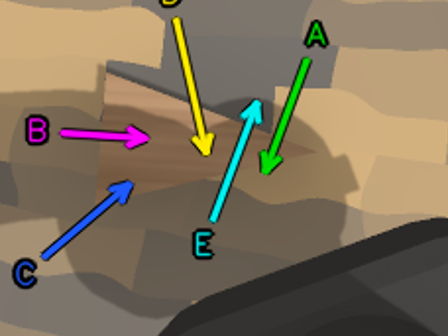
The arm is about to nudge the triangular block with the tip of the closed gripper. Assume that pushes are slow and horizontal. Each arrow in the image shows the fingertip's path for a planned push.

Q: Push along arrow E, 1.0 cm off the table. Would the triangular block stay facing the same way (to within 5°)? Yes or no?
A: No

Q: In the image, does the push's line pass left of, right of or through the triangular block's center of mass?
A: Right of it
